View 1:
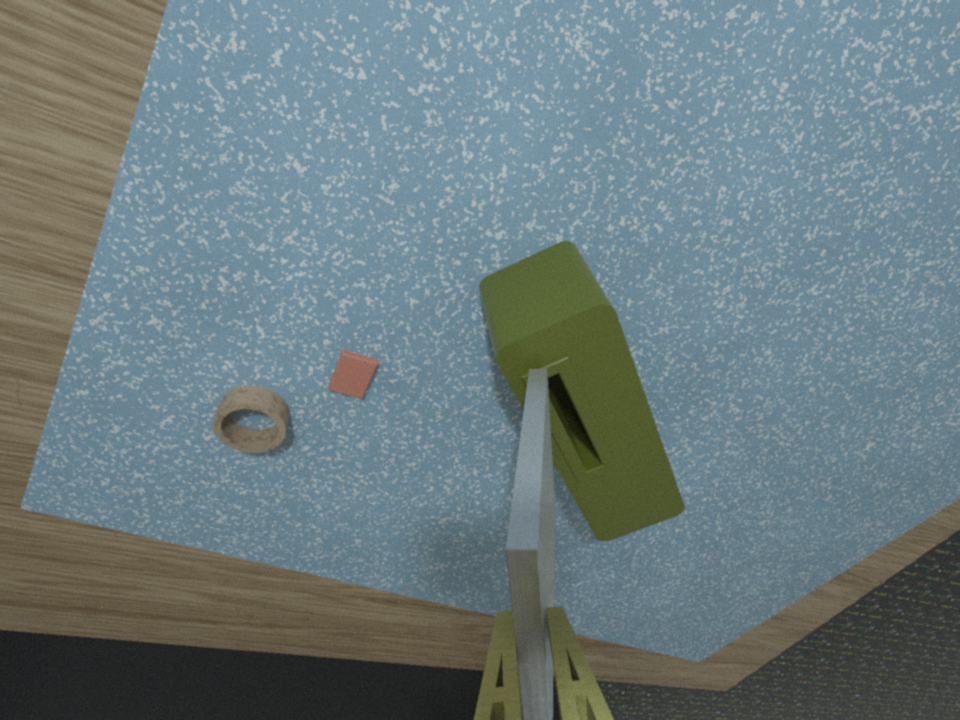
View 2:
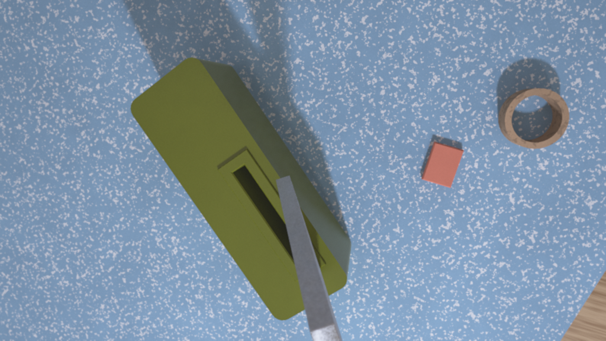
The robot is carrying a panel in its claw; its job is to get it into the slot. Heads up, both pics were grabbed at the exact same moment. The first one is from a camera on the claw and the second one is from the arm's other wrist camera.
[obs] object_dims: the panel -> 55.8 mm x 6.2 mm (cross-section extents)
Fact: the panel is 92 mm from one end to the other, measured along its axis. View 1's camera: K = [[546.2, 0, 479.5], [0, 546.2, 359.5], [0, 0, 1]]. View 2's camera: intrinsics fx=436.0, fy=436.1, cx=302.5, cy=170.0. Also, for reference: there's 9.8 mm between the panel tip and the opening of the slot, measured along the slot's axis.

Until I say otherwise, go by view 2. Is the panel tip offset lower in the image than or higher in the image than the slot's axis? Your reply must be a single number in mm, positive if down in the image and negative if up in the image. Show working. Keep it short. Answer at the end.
Tip at (300, 230), slot at (271, 216)
Gap along the axis ≈ 9.8 mm
Pushed straight in, it lands at (303, 223)
Its miss has a component of 5.5 px down in the image
Scale that way ≈ 2.0 px/mm
Offset = 5.5 / 2.0 = 2.8 mm
Final answer: 2.8
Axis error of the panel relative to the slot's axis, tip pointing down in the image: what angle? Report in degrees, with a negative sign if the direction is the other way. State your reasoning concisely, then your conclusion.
Tip at (300, 230)
50 mm back along its center line: (320, 301)
If it were straight, that would be at (277, 274)
The difference has a component of 28.5 px down in the image
At about 2.67 px/mm, that's 28.5 / 2.67 = 10.7 mm
Its rear end leans asin(10.7 / 50) = 12° that way, so its tip points up in the image
Final answer: -12
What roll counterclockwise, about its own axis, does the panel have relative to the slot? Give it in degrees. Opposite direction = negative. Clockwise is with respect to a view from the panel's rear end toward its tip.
-19
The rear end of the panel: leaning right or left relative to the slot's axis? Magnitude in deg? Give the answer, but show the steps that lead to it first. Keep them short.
Tip at (300, 230)
50 mm back along its center line: (320, 301)
If it were straight, that would be at (277, 274)
The difference has a component of 40.9 px right
At about 2.82 px/mm, that's 40.9 / 2.82 = 14.5 mm
Its rear end leans asin(14.5 / 50) = 17° that way, so its tip points left
Final answer: right, 17°
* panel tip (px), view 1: (542, 438)
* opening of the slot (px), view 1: (573, 427)
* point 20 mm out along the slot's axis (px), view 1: (588, 465)
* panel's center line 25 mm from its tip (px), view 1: (540, 476)
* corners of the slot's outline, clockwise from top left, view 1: (540, 382), (558, 374), (602, 465), (586, 472)
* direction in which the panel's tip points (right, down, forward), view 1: [0.13, -0.37, 0.92]
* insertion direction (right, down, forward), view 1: [-0.12, -0.60, 0.79]
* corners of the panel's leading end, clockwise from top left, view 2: (275, 179), (289, 175), (322, 275), (309, 279)
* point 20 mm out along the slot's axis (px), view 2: (261, 229)
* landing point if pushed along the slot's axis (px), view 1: (537, 420)
